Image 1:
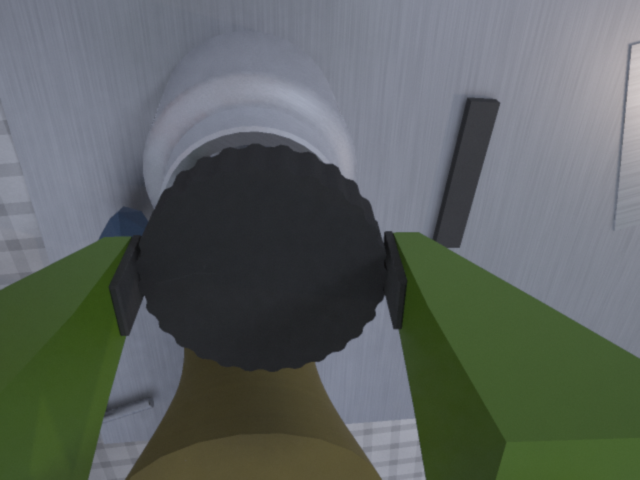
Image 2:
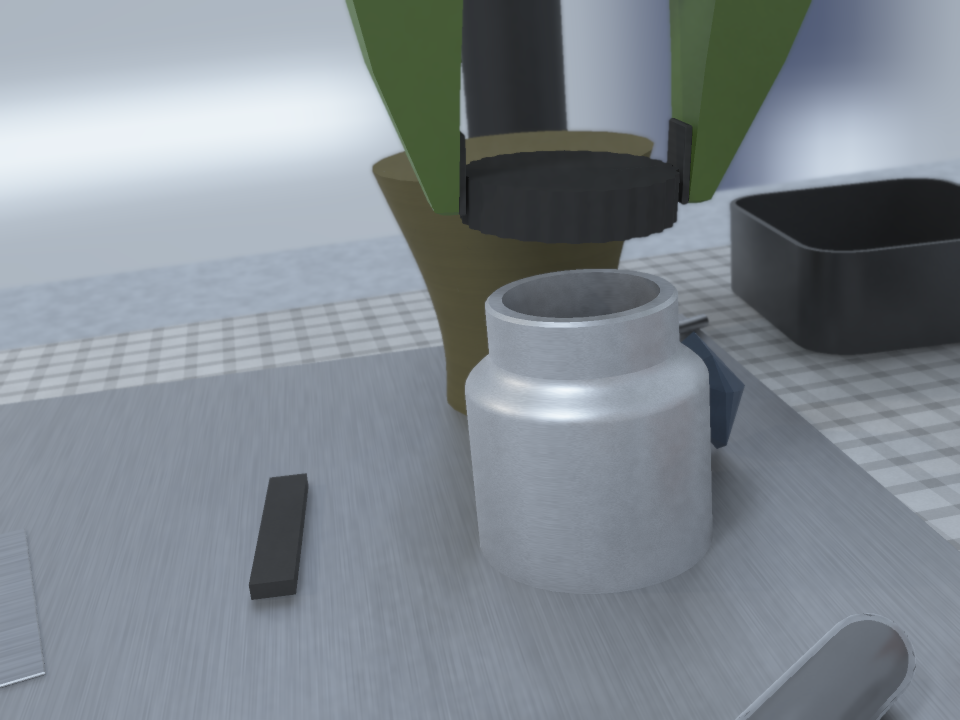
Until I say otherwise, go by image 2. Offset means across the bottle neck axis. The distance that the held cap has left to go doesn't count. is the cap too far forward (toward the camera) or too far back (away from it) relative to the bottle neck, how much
too far forward, 3.2 mm
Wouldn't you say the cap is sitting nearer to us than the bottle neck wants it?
Yes
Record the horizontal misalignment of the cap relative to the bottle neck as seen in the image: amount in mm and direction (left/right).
2.0 mm left
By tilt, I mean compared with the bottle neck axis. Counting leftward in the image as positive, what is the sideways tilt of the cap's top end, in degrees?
-5°
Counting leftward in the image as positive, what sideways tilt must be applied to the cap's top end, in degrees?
5°
